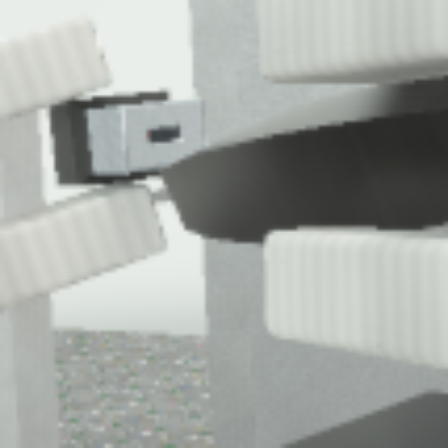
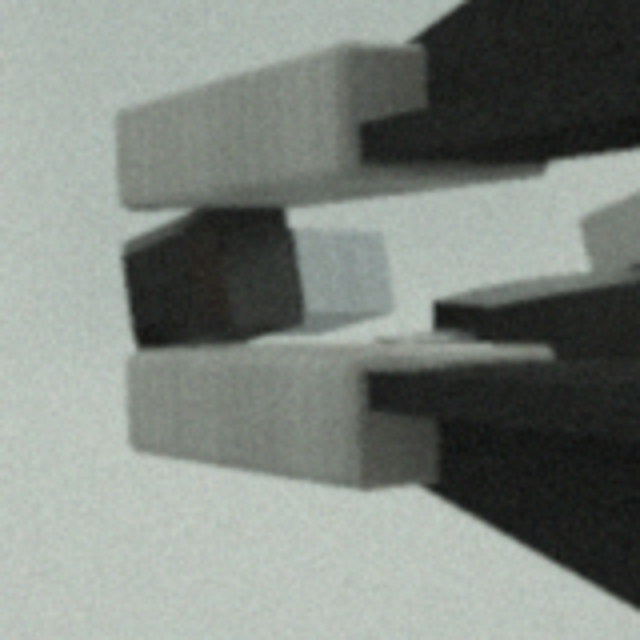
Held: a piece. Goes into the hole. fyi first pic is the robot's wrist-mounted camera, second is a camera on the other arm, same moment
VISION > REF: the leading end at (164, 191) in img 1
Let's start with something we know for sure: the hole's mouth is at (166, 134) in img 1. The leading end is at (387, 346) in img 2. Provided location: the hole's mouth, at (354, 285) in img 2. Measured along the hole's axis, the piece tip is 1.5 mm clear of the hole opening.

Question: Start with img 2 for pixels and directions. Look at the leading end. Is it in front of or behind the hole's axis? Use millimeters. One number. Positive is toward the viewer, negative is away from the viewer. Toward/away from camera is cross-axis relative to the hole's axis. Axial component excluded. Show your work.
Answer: Img 2: leading end at (387, 346), hole at (354, 285)
Img 1: leading end at (164, 191), hole at (166, 134)
Let g be the gap along the axis, d the offset away from img 2's camera, and s the offset downward in img 2
s ≈ 5.9 mm
In img 2 it looks 3.2 mm out along the axis: 0.7 g - 0.71 d + 0.02 s = 3.2
In img 1 it looks -0.7 mm out along the axis: 0.37 g + 0.9 d + 0.24 s = -0.7
Solving: g = 1.4 mm, d = -2.9 mm
So: 2.9
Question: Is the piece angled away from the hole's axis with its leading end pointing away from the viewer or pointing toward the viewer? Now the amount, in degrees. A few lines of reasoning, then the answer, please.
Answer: Leading end at (387, 346)
30 mm back along its center line: (574, 325)
If it were straight, that would be at (577, 341)
The difference has a component of 3.2 px away from the viewer
At about 7.73 px/mm, that's 3.2 / 7.73 = 0.4 mm
Its tail end leans asin(0.4 / 30) = 1° that way, so its leading end points toward the viewer
So: toward, 1 degree
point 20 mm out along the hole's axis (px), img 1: (238, 129)
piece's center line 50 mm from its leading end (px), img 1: (380, 157)
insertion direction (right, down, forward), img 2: [-0.78, 0.02, -0.63]
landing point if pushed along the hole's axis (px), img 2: (376, 346)
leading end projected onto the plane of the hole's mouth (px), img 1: (160, 191)
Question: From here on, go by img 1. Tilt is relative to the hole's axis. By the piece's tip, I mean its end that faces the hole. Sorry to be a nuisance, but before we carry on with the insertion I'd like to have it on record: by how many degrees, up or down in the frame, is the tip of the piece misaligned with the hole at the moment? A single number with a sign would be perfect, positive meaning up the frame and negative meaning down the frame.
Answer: -4°
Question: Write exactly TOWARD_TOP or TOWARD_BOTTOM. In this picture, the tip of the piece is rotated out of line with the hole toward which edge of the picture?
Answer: TOWARD_BOTTOM
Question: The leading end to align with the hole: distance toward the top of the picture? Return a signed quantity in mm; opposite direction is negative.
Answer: 6.4
